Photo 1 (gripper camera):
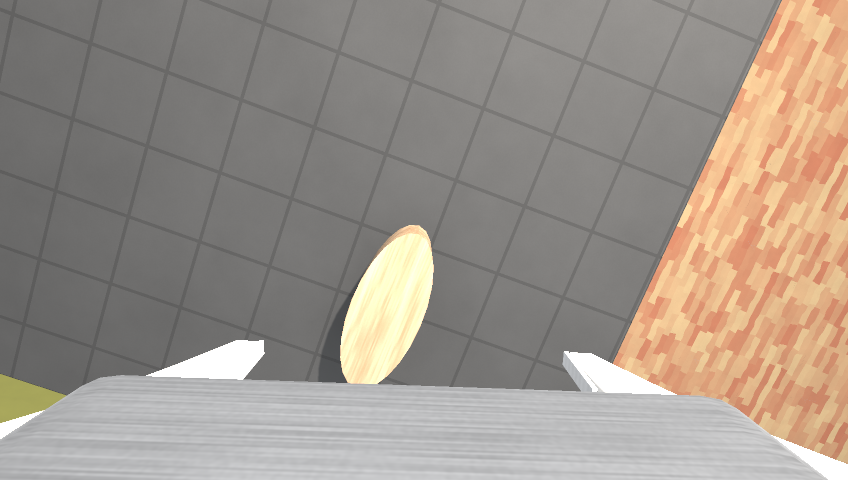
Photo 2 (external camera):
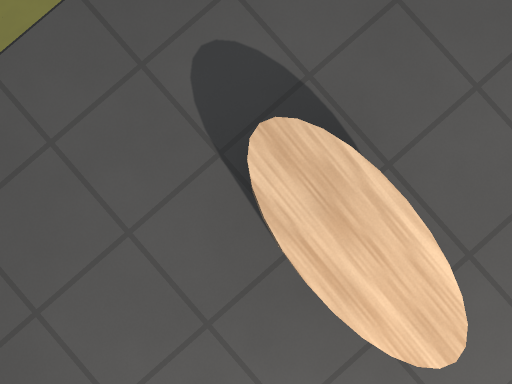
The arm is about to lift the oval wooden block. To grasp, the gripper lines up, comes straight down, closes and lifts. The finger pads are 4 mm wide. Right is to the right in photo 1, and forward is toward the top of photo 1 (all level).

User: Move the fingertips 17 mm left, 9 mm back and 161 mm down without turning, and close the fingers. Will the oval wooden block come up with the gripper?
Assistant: Yes.

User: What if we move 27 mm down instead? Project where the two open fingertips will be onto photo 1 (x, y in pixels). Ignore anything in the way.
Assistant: (290, 316) and (539, 325)

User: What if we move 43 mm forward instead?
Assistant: (255, 202) and (570, 215)

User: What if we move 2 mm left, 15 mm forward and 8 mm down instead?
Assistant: (262, 290) and (548, 300)

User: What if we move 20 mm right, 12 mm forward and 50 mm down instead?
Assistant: (356, 269) and (576, 277)

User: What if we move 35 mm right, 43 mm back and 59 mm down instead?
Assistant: (395, 386) and (595, 393)

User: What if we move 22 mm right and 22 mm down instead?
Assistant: (350, 321) and (606, 330)

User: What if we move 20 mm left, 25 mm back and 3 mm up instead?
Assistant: (197, 430) and (495, 440)

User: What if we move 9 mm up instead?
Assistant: (253, 360) and (572, 371)
